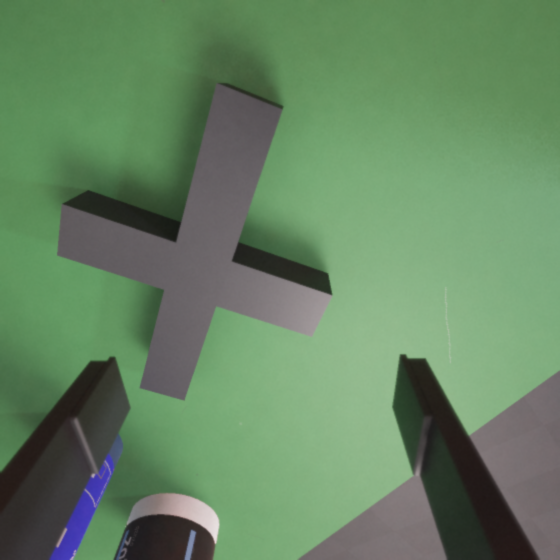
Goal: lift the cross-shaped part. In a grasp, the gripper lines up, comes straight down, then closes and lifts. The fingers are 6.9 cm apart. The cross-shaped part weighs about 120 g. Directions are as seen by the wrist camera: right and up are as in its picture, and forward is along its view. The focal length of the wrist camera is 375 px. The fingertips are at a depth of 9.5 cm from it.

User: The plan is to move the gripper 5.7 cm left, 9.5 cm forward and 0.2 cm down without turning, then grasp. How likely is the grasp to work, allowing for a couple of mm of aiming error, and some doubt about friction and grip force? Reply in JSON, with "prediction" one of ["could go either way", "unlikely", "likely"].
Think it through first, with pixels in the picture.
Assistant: Open fingertips: (89, 336) and (223, 334)
Their height above the table: 1.4 cm
Way in: clear.
The fingers overlap it by 0.8 cm from their tips.
Width at the pads: 3.5 cm
Once gripped, the pads press on it head-on.
Weight: about 120 g
Center of mass: (202, 265), 4.0 cm horizontally from the middle of where it's gripped
The pads can hold that.
Answer: {"prediction": "likely"}

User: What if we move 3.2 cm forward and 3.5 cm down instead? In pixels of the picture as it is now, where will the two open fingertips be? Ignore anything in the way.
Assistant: (163, 460) and (365, 460)
